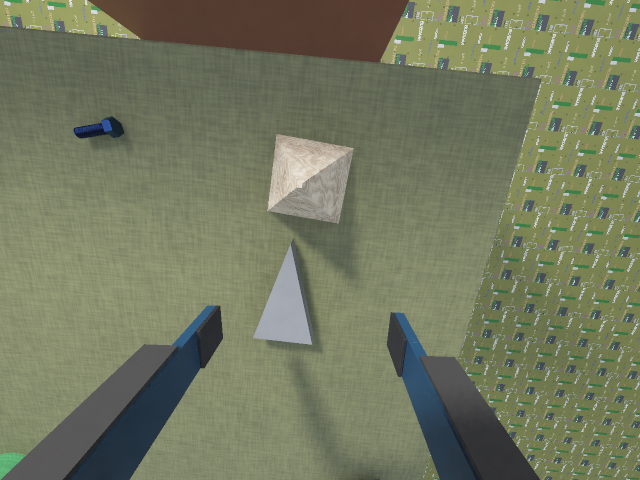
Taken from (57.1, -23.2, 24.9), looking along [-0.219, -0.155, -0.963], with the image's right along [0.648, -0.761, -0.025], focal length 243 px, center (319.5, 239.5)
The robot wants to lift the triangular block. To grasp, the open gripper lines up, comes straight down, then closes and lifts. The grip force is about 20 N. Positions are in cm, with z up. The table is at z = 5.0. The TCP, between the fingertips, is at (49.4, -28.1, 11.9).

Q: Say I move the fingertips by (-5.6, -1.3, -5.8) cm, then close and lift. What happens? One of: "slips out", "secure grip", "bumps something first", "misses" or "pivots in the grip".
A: secure grip

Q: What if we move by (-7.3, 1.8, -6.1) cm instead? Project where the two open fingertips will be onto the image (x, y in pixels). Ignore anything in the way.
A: (188, 323) and (300, 328)
